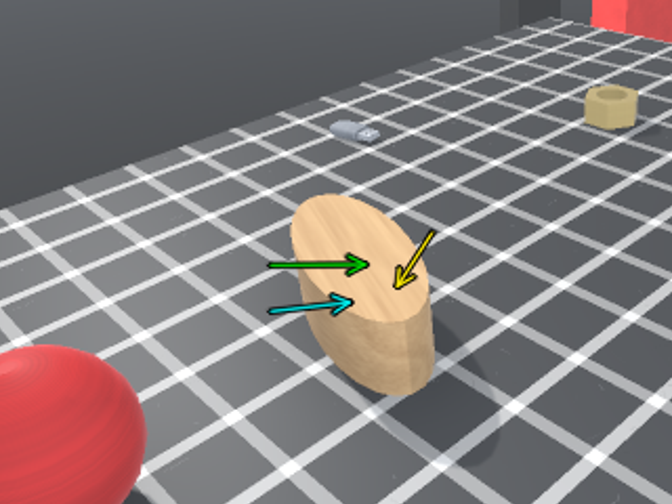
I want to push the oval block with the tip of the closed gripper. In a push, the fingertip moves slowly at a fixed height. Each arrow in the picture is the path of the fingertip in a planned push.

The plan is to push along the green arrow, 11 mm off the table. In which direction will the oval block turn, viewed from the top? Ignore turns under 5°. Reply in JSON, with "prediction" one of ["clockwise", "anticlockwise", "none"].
{"prediction": "clockwise"}
